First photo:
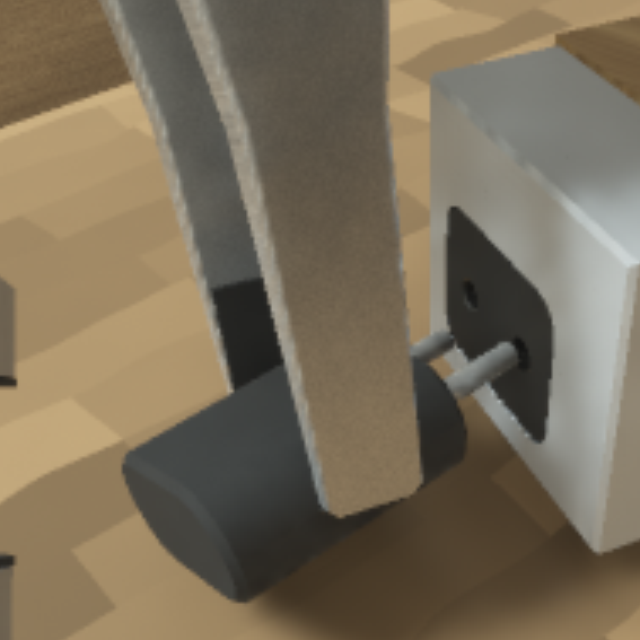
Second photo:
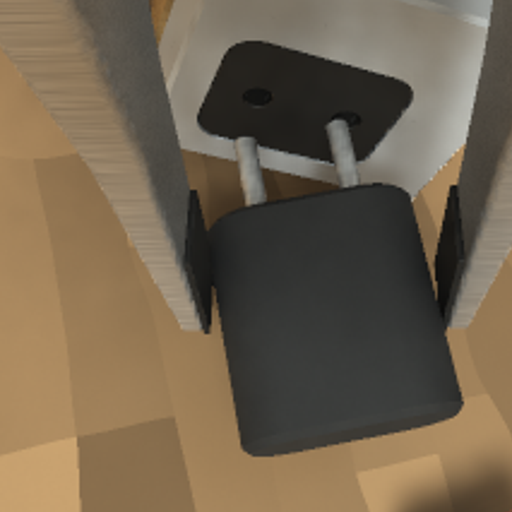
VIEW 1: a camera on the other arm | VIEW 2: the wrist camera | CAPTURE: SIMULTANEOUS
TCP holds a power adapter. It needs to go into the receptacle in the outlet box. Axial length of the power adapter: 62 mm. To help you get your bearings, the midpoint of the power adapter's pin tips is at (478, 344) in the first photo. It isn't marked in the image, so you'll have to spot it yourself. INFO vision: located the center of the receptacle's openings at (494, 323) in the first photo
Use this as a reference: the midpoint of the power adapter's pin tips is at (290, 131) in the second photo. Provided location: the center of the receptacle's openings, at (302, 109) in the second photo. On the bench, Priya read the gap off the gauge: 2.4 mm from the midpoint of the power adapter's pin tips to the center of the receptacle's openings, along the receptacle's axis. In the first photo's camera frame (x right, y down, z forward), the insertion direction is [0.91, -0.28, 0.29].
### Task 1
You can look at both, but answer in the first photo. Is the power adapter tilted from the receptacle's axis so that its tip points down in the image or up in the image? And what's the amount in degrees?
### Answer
Up, 13°
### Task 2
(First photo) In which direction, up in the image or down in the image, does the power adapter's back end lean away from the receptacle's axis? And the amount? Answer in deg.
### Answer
Down, 13°
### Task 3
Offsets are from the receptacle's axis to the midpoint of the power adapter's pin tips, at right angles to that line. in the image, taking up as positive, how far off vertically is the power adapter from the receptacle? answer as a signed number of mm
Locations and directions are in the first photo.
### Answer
-2.8 mm
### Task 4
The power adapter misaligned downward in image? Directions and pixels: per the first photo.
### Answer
Yes
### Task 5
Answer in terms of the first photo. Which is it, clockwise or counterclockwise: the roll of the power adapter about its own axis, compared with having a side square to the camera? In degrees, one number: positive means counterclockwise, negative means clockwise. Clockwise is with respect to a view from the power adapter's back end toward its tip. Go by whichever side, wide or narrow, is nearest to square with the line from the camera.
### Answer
-25
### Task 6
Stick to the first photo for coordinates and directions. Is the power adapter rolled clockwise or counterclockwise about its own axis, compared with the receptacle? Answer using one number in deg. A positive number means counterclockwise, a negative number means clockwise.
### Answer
+23
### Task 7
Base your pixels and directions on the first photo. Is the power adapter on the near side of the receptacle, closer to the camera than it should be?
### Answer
No
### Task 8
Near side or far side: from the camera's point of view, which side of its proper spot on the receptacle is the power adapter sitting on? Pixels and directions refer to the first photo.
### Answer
Far side
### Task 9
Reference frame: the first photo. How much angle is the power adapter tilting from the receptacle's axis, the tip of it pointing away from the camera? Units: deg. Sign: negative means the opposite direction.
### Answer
+8
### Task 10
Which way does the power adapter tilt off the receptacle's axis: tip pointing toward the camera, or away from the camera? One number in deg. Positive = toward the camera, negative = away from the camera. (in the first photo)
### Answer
-8
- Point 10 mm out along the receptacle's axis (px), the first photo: (442, 338)
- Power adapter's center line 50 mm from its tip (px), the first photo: (241, 489)
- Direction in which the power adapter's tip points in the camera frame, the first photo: [0.78, -0.48, 0.40]
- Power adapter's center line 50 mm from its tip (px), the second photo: (340, 369)
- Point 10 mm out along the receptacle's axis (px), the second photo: (302, 150)
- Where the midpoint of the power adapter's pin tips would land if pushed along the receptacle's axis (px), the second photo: (290, 121)
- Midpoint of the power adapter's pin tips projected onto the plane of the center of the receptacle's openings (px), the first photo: (491, 341)
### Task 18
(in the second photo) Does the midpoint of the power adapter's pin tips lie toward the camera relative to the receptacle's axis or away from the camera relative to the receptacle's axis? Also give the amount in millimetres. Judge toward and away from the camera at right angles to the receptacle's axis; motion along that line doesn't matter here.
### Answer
Away, 3.9 mm
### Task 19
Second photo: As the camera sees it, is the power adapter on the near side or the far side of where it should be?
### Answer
the far side
